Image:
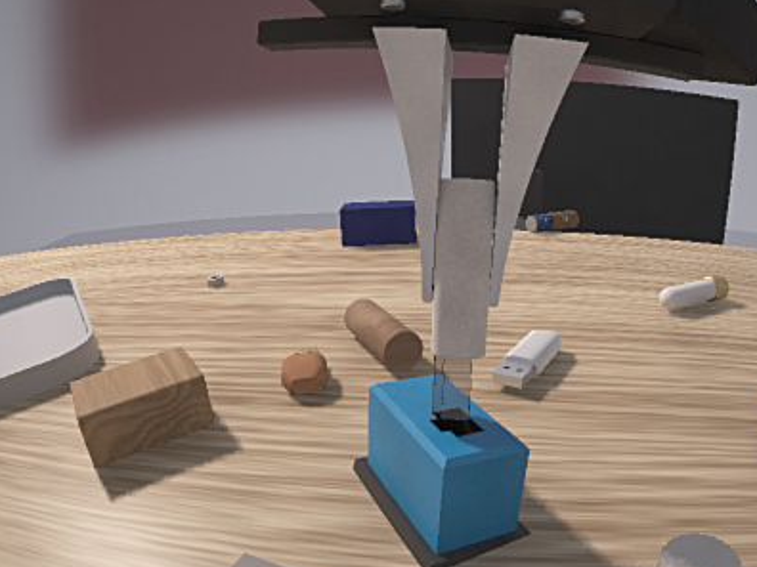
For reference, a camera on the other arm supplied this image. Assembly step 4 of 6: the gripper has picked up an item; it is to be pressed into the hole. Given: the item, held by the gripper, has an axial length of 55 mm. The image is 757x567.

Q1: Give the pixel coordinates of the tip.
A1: [455, 411]
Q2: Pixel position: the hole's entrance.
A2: [457, 421]
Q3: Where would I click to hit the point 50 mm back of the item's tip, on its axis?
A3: [466, 201]
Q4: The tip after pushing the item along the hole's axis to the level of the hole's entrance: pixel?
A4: [454, 421]
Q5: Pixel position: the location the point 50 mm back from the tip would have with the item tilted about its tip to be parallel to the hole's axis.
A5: [476, 203]
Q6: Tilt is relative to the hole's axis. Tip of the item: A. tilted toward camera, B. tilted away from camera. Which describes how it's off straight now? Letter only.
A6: A
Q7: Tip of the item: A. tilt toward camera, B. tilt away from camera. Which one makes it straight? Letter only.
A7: B
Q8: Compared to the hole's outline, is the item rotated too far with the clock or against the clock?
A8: with
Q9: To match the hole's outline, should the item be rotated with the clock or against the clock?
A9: against
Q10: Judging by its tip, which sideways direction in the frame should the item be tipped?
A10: Left
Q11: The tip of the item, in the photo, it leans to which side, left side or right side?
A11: right
